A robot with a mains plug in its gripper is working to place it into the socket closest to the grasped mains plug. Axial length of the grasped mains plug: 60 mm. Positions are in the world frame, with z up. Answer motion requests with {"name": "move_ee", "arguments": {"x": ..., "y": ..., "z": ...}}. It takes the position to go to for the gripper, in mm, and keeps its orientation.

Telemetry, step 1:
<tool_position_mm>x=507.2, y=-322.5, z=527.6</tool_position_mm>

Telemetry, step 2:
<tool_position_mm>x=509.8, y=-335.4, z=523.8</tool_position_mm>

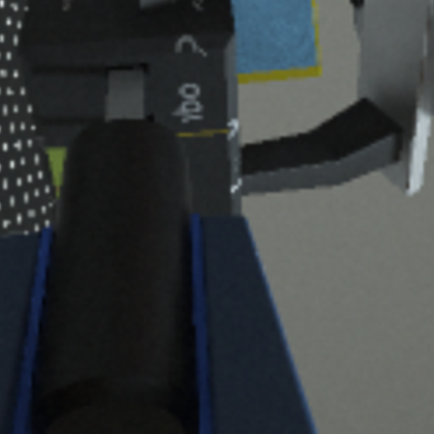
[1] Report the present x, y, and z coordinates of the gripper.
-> x=509.8, y=-335.4, z=523.8
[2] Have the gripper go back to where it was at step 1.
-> {"name": "move_ee", "arguments": {"x": 507.2, "y": -322.5, "z": 527.6}}
